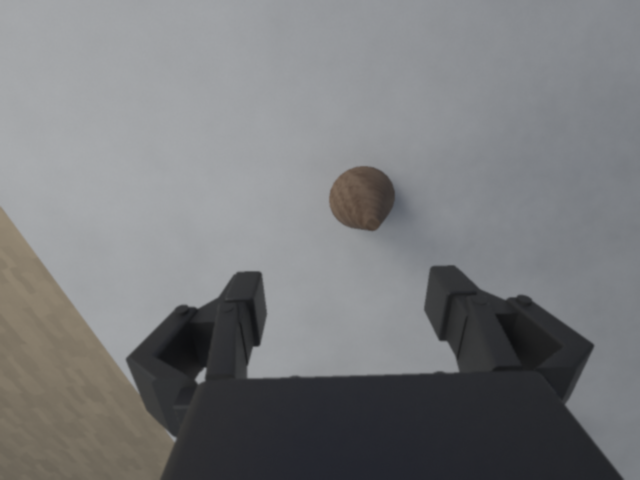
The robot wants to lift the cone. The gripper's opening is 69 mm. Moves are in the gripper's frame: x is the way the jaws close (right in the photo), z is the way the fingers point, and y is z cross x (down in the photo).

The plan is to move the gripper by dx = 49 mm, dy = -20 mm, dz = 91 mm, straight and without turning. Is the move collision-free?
No.

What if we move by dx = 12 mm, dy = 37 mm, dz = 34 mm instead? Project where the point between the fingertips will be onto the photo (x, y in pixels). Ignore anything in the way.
(361, 309)

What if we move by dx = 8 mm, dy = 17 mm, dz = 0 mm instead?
(362, 321)

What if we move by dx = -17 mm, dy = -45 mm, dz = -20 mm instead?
(298, 209)

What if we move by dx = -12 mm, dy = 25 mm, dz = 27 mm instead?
(319, 300)

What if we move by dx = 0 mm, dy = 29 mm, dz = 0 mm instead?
(345, 342)

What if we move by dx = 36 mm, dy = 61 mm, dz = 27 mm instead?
(401, 348)

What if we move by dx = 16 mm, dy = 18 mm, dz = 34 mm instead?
(368, 280)
